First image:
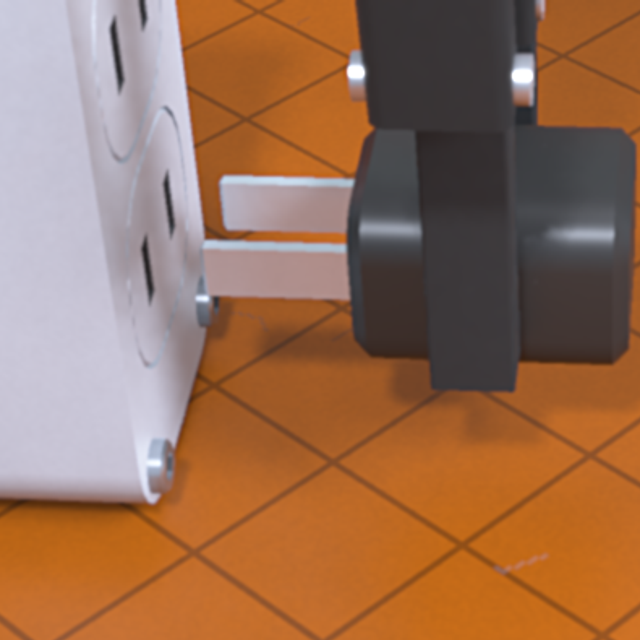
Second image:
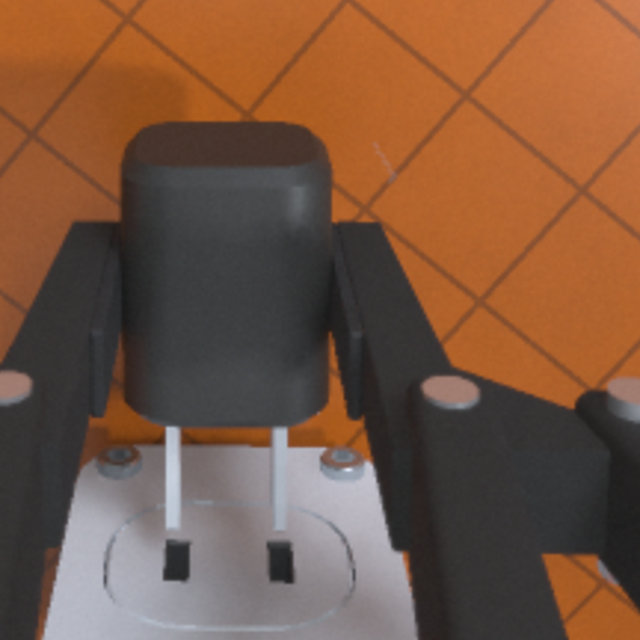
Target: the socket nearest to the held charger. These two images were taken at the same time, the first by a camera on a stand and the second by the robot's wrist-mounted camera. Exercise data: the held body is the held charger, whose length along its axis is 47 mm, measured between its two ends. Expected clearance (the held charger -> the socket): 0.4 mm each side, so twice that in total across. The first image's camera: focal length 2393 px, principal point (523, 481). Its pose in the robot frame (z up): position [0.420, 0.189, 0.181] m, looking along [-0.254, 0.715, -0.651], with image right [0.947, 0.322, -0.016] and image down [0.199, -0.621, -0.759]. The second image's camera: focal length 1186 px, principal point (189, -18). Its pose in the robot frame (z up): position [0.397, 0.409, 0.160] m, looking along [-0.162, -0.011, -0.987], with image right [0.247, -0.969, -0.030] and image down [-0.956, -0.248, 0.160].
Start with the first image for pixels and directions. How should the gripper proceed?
It's lined up and straight, so guide it straight in.
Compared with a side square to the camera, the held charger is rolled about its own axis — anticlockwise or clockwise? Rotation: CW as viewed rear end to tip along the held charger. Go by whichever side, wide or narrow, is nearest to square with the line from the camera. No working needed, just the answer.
Anticlockwise
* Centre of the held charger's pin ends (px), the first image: (212, 234)
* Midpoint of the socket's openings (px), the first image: (158, 236)
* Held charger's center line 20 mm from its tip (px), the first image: (390, 239)
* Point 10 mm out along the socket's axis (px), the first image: (247, 239)
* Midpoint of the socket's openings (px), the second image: (228, 560)
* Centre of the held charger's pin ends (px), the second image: (226, 516)
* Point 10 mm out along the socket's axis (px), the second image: (228, 485)
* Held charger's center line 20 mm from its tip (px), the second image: (226, 362)
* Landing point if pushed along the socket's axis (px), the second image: (226, 562)
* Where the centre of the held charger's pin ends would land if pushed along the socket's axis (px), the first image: (159, 233)
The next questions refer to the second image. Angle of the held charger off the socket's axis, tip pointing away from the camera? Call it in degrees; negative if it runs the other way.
0
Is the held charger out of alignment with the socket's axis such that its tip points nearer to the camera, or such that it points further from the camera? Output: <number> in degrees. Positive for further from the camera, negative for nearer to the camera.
0
